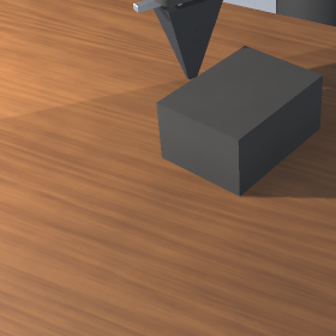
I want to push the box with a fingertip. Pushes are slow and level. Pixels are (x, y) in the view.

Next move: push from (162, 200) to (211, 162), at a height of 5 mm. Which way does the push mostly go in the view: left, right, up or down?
right

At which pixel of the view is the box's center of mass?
(242, 116)

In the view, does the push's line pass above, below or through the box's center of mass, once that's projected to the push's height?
Through it

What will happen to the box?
It slides along with almost no turn.
